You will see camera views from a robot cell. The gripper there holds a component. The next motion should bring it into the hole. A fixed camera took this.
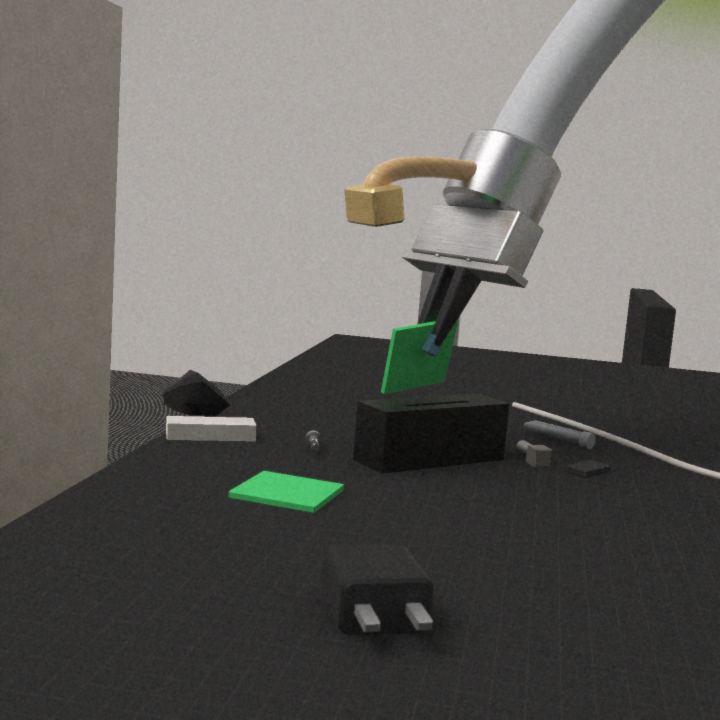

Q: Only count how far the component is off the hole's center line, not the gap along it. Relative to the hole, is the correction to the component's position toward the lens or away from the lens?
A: Toward the lens
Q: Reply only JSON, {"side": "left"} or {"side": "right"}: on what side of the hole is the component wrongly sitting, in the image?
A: {"side": "left"}
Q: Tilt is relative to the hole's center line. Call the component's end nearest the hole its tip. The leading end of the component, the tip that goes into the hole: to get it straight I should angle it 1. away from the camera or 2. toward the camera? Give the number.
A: 2
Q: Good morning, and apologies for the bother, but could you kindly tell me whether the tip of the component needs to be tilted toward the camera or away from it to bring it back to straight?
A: Toward
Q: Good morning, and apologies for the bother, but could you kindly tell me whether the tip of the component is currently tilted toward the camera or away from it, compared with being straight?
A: Away
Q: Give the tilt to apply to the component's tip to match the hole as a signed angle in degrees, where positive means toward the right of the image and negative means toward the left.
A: +6.2°
